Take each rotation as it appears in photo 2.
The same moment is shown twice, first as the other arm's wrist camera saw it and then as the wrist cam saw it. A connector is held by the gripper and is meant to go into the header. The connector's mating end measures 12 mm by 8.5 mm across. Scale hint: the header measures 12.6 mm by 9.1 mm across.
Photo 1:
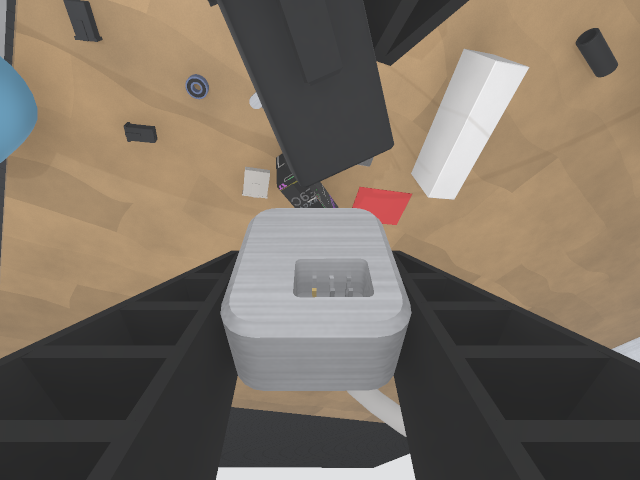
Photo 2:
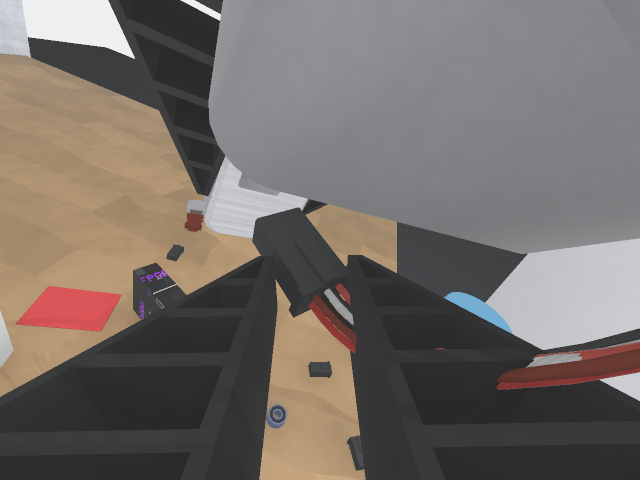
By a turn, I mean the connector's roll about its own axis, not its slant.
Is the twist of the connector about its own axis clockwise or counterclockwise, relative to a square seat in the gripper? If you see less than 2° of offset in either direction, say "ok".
clockwise
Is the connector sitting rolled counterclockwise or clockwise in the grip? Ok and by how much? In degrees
clockwise, 17°
